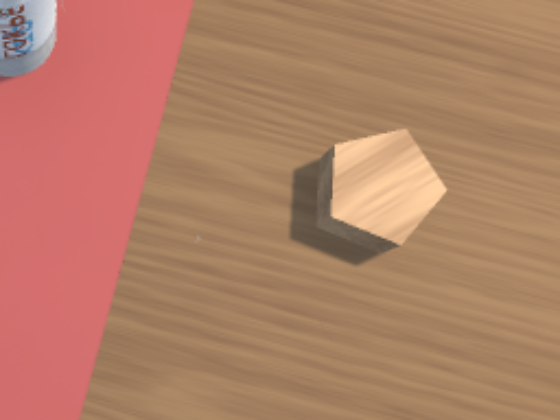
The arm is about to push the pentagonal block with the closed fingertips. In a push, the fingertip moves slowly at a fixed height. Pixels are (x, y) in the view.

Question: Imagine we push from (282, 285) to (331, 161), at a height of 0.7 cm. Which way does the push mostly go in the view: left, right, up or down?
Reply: up

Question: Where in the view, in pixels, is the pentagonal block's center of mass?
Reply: (374, 190)

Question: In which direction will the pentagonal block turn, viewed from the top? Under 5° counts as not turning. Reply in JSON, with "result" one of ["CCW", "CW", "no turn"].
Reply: {"result": "CW"}
